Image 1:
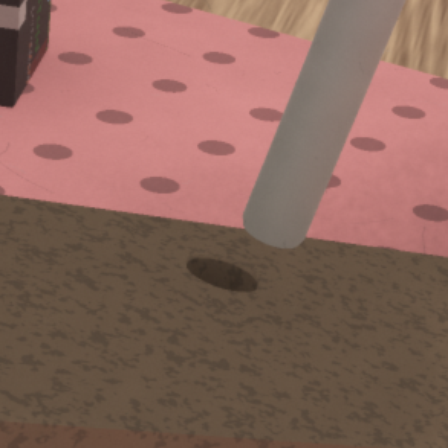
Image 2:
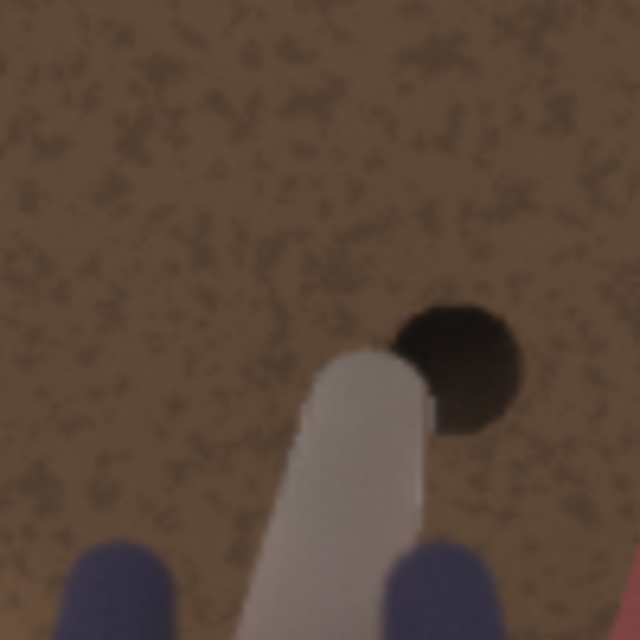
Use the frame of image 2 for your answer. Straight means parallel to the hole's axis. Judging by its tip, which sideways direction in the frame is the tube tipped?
Right
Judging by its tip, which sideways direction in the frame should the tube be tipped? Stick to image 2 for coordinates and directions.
Left
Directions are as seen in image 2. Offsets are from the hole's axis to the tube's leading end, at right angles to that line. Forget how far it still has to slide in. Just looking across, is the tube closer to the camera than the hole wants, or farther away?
closer
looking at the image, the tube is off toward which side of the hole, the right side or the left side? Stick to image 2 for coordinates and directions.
the left side
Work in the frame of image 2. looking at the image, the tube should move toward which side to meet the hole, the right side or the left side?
the right side
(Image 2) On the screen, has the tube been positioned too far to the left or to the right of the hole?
It has been positioned too far to the left.
